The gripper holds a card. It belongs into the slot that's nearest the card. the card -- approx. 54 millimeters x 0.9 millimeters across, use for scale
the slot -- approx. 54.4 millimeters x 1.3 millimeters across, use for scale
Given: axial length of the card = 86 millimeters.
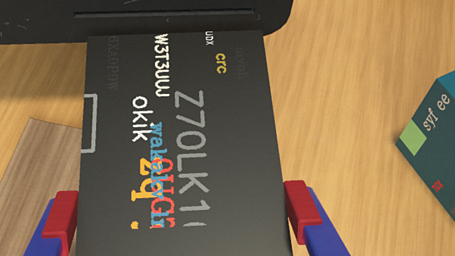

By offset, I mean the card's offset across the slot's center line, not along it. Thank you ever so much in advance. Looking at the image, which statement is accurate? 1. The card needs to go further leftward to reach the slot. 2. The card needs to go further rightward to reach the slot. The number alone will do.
1

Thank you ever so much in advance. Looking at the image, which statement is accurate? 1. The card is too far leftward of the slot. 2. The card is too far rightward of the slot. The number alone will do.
2

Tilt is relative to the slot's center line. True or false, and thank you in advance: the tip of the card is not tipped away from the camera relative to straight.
True

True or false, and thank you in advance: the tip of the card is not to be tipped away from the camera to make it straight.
False

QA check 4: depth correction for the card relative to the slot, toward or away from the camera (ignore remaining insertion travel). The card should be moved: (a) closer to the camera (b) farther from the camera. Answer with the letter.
a
